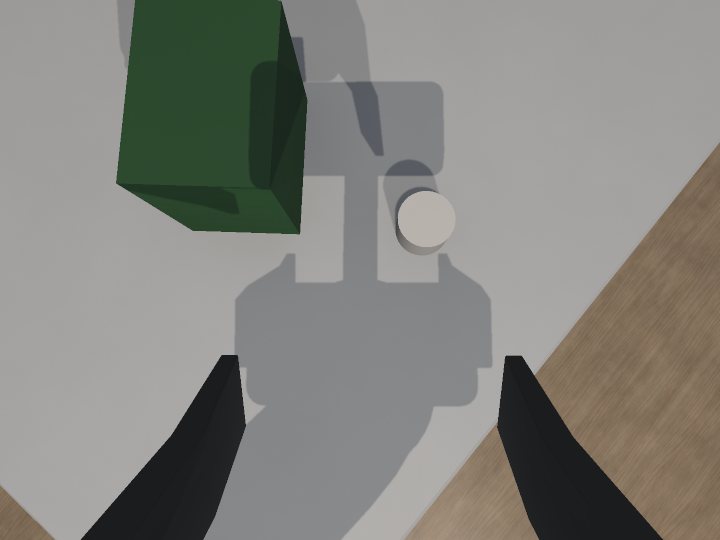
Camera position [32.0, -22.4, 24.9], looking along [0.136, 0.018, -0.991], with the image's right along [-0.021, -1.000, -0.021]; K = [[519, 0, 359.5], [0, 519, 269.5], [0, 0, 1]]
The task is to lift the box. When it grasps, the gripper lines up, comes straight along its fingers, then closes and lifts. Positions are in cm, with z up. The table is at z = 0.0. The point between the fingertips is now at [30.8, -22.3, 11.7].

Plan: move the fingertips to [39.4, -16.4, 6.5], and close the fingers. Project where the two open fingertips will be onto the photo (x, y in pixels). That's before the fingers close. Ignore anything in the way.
[121, 144] and [291, 143]

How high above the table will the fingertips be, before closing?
6.5 cm

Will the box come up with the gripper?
Yes.
